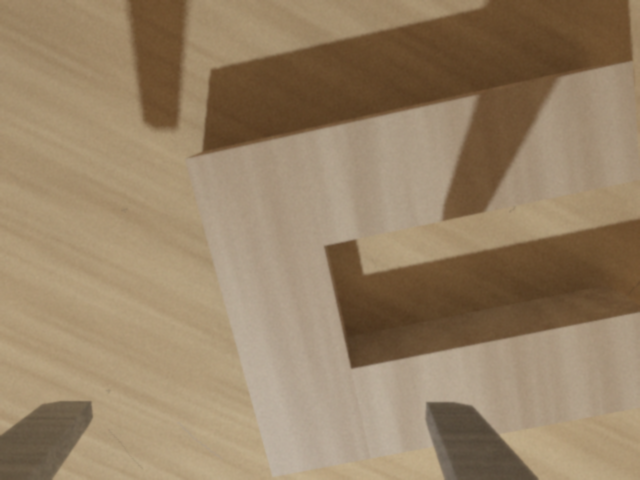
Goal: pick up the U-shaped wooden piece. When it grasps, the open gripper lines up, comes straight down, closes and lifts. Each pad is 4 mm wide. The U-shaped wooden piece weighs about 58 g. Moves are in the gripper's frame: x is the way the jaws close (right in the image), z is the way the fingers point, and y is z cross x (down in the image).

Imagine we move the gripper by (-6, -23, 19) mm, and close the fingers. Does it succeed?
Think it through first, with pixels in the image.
Open fingertips: (91, 258) and (386, 260)
Their height above the table: 27 mm
Way in: clear.
Between the pads: nothing. They close 10 mm short of it.
Answer: No

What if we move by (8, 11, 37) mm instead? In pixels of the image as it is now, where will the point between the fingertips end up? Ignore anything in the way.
(309, 365)

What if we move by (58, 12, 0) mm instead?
(571, 470)
